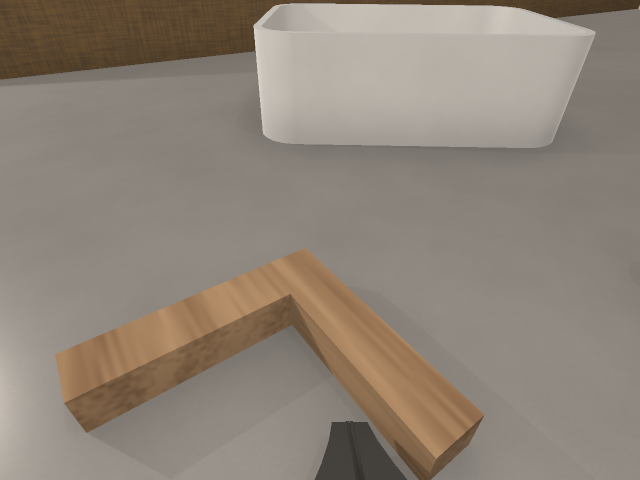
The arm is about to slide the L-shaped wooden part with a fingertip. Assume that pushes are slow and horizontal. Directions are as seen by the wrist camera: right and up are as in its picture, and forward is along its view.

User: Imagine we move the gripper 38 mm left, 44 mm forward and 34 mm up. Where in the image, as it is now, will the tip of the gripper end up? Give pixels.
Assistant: (249, 300)

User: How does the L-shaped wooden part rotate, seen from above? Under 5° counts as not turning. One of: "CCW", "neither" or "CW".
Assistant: neither

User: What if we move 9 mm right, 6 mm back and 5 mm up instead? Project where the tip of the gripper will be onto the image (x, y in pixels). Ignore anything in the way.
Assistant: (383, 430)

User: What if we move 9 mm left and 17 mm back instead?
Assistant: (320, 473)
